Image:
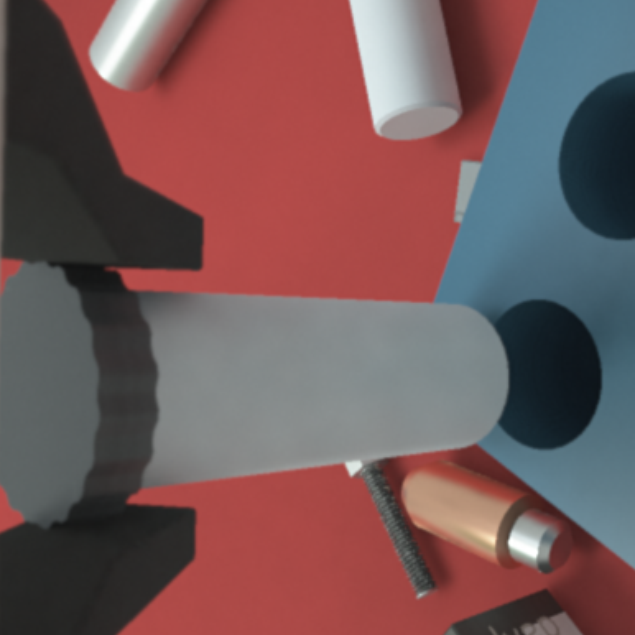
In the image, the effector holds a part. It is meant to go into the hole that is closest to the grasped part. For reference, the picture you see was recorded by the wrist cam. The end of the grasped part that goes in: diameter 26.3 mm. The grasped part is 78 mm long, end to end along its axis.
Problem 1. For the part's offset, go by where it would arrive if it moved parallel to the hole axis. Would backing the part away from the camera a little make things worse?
Yes
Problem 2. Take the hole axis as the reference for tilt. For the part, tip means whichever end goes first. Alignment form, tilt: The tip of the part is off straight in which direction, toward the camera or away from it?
The tip is off straight by 2° away from the camera.
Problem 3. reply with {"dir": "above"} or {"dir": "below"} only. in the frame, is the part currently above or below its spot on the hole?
{"dir": "above"}
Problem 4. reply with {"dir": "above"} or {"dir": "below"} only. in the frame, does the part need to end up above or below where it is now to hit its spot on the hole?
{"dir": "below"}
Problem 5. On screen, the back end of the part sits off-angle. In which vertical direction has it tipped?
Up
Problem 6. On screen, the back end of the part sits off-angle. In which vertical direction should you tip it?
Down
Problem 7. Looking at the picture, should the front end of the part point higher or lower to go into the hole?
higher
